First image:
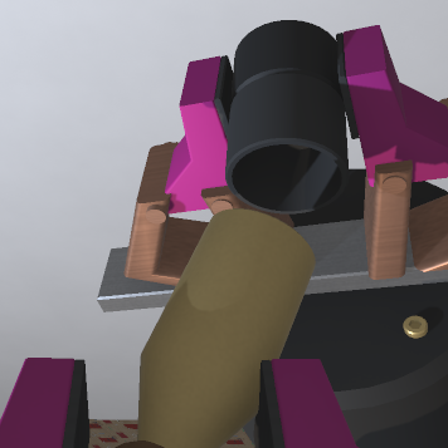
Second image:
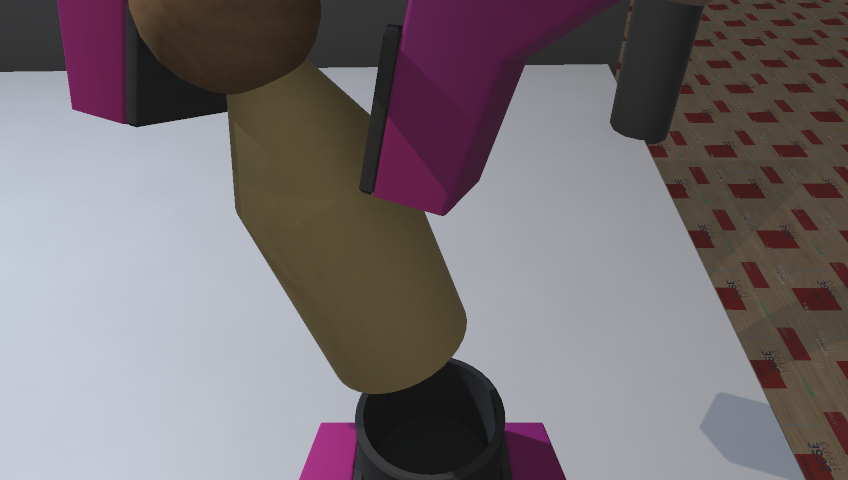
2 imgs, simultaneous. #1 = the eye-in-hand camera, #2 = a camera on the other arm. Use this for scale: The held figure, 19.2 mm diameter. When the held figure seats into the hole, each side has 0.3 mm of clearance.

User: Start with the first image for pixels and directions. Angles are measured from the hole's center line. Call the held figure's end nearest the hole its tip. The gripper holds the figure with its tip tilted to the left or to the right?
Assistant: The tip is tilted to the right.

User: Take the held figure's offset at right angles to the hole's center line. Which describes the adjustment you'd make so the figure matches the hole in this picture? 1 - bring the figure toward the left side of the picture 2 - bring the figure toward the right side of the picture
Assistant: 2
